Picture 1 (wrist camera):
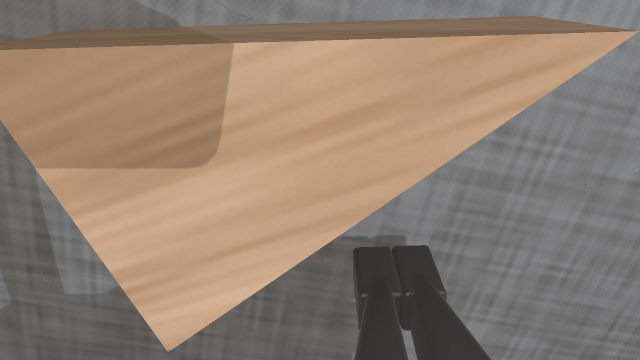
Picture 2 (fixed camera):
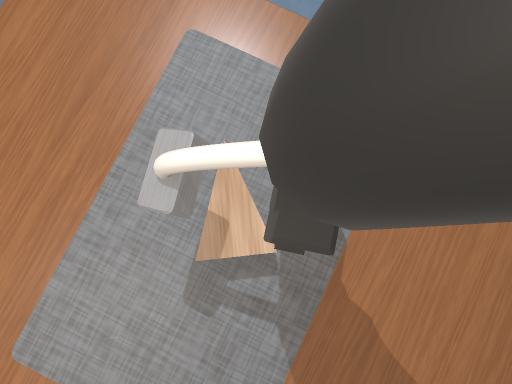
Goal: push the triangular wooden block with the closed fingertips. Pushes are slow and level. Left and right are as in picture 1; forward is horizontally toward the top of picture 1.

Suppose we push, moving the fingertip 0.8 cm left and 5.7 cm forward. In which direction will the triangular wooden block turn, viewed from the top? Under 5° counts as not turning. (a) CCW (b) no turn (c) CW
a

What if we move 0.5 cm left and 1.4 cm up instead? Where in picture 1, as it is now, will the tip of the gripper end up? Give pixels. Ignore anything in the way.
(381, 294)

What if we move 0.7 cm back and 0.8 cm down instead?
(384, 267)

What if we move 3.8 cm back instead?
(382, 355)
